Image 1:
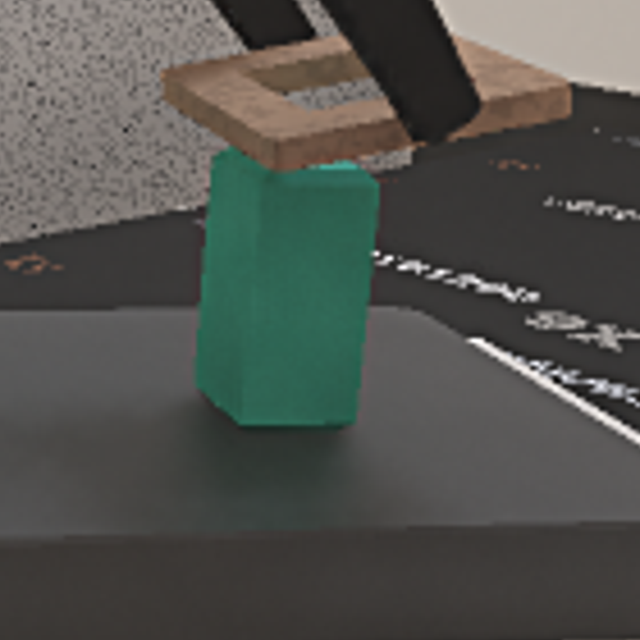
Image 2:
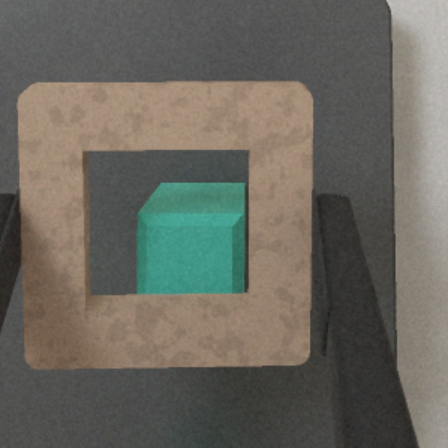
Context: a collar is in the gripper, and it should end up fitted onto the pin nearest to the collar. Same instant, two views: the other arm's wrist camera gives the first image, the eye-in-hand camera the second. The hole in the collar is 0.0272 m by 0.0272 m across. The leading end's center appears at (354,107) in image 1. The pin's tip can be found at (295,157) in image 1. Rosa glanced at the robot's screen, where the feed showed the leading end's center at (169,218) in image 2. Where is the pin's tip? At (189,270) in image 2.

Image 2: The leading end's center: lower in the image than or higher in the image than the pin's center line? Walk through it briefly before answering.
Leading end at (169,218), pin at (189,270)
Gap along the axis ≈ 7.6 mm
Pushed straight on, it lands at (173,210)
Its miss has a component of 59.9 px toward the top of the picture
Scale that way ≈ 5.65 px/mm
Offset = 59.9 / 5.65 = 10.6 mm
Final answer: Higher

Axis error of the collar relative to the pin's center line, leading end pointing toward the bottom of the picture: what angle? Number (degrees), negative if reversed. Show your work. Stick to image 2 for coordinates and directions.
Leading end at (169,218)
10 mm back along its center line: (165,242)
If it were straight, that would be at (162,230)
The difference has a component of 12.2 px toward the bottom of the picture
At about 6.44 px/mm, that's 12.2 / 6.44 = 1.9 mm
Its tail end leans asin(1.9 / 10) = 11° that way, so its leading end points toward the top of the picture
Final answer: -11

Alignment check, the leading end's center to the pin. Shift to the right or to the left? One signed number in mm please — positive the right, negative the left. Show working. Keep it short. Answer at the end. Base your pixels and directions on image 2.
Leading end at (169,218), pin at (189,270)
Gap along the axis ≈ 7.6 mm
Pushed straight on, it lands at (173,210)
Its miss has a component of 16.3 px to the left
Scale that way ≈ 5.53 px/mm
Offset = 16.3 / 5.53 = 2.9 mm
Final answer: 2.9

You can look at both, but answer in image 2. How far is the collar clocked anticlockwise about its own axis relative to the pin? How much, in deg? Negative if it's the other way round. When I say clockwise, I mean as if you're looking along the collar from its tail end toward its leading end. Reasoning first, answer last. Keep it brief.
Across its leading end, its midline runs from (29,219) to (307,217)
Matched to the pin, that would run from (29,219) to (307,217)
So it's rolled about 0°
Final answer: 0

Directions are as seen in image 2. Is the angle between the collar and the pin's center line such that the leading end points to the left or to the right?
Left

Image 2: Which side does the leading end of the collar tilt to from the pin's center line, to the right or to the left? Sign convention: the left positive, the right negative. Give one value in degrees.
2
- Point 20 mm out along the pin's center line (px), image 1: (306,34)
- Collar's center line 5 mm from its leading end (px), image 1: (351,77)
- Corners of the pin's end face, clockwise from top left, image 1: (229,147), (319,147), (363,168), (269,168)
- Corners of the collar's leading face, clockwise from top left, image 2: (25,82), (309,81), (306,347), (32,352)
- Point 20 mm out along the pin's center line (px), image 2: (179,303)
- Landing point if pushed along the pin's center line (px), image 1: (349,153)
